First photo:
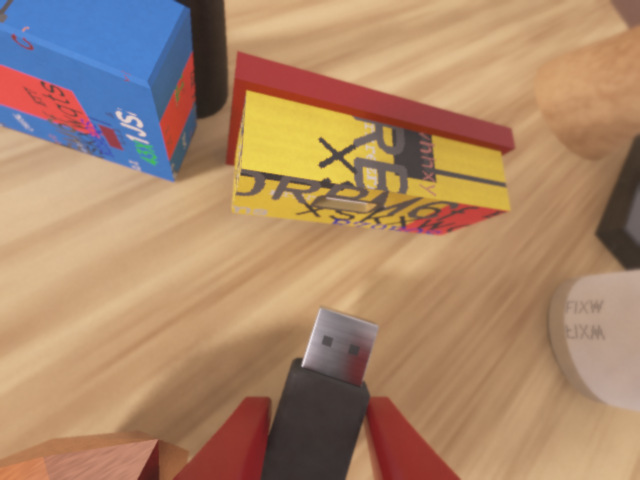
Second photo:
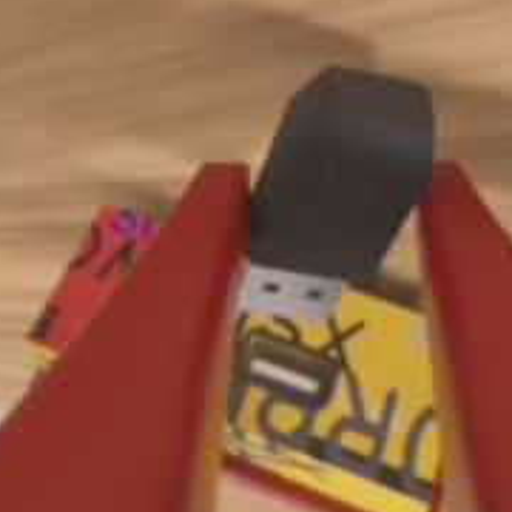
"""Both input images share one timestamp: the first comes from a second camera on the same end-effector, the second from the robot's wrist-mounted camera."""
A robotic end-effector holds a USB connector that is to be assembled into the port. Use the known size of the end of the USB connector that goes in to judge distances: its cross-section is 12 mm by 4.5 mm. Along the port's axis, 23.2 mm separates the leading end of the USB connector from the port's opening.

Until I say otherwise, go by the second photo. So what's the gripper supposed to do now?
Swing the USB connector's tail end 19 deg left and 7 deg closer to the camera, pivoting on its tip. Turn it 19 deg clockwise, as seen from its tail end. Then guide it straight in.
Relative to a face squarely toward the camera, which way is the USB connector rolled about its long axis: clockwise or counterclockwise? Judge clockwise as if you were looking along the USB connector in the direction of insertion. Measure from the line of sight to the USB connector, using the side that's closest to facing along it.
counterclockwise
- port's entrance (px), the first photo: [346, 205]
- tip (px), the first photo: [348, 314]
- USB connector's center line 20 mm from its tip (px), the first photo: [318, 414]
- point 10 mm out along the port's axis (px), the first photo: [347, 249]
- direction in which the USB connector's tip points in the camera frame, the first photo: [0.30, -0.95, 0.07]
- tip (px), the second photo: [279, 299]
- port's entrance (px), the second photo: [286, 367]
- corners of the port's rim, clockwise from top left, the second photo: [252, 333], [334, 364], [322, 403], [237, 370]
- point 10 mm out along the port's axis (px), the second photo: [283, 340]
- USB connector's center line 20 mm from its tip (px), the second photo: [328, 200]
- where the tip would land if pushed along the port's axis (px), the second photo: [286, 367]
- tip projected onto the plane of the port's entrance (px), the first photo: [345, 205]
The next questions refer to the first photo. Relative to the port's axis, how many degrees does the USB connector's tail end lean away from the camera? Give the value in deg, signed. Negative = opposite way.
8
